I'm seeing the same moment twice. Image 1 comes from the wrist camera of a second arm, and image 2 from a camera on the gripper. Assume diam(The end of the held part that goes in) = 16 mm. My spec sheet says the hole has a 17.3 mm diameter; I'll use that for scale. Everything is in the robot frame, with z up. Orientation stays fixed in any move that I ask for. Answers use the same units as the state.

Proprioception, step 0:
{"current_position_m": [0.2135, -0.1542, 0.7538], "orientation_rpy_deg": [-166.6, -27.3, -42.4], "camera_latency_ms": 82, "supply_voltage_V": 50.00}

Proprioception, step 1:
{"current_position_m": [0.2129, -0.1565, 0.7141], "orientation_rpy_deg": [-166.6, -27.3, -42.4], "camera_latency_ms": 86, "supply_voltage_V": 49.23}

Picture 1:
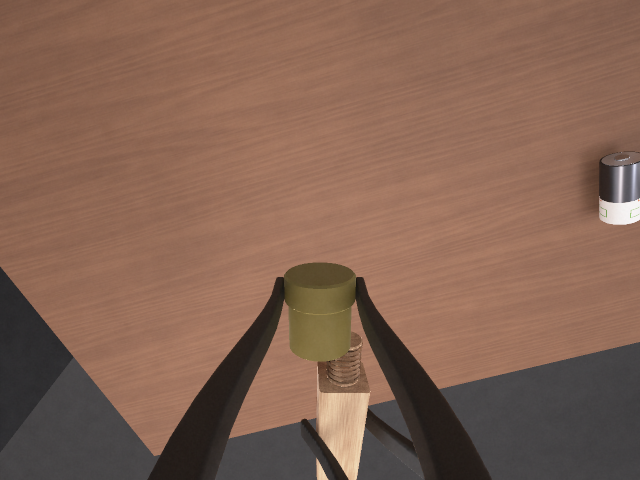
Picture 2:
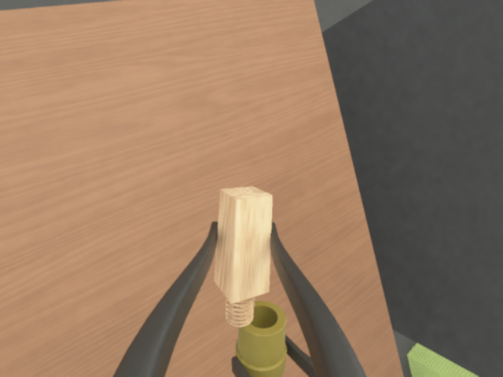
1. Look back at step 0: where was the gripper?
[0.2135, -0.1542, 0.7538]
